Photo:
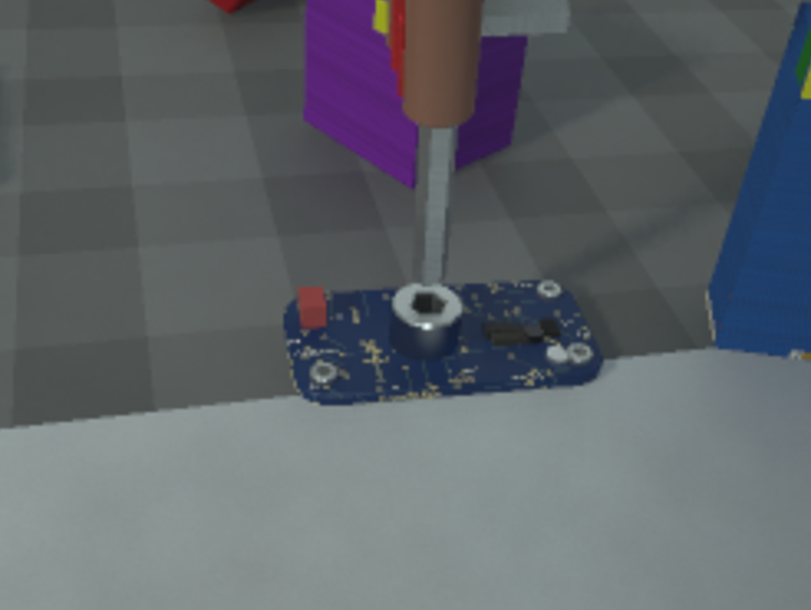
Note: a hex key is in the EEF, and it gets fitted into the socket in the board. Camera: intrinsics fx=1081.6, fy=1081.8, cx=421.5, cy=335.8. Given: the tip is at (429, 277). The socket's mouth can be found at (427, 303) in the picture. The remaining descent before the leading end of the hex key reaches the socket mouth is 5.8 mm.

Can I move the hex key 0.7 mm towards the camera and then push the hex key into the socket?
No. Swing the hex key's upper end 2° right and 6° away from the camera, pivoting on its tip. Turn it 3° counterclockwise, as seen from its upper end. Then make that move, and push it straight in.
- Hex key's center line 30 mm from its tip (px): (436, 148)
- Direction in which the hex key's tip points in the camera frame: [-0.04, 0.70, 0.72]
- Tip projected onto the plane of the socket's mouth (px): (426, 300)
